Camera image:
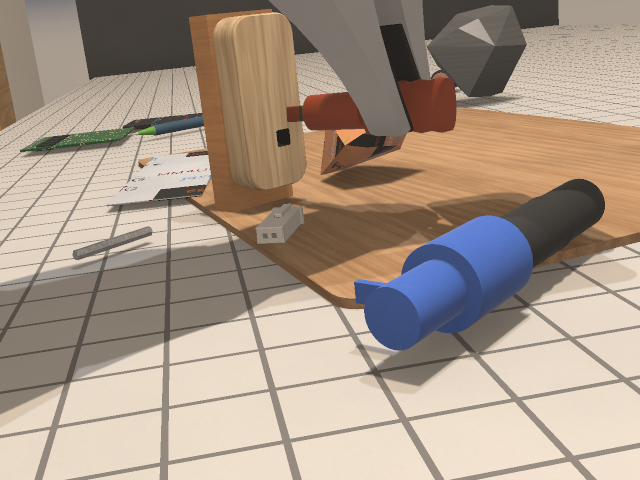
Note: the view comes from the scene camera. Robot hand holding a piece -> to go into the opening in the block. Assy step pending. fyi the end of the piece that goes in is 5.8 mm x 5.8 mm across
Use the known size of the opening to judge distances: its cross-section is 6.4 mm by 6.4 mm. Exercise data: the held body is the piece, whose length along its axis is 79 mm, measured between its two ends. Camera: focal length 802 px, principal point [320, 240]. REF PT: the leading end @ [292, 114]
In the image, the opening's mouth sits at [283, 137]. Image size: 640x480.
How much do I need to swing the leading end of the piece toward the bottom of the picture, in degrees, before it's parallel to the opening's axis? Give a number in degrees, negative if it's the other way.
-3
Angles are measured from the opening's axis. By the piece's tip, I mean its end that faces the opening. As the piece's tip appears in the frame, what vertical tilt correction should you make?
Tip tilted up
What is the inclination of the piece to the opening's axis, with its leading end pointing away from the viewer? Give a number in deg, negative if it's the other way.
2
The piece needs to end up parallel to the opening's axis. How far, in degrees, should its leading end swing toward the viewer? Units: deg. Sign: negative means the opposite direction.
2
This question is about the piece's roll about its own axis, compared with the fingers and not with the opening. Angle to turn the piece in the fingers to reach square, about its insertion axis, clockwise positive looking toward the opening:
-27°
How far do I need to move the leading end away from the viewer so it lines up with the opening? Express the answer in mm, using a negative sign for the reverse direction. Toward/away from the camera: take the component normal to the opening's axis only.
-3.7
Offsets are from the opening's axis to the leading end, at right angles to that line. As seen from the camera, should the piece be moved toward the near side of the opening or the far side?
near
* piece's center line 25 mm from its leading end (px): [335, 111]
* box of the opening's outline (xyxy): [275, 127, 290, 147]
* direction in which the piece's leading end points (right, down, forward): [-0.63, -0.08, 0.77]
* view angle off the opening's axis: 39°
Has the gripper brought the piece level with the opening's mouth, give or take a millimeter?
yes
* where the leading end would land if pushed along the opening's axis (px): [292, 114]
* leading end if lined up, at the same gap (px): [284, 137]
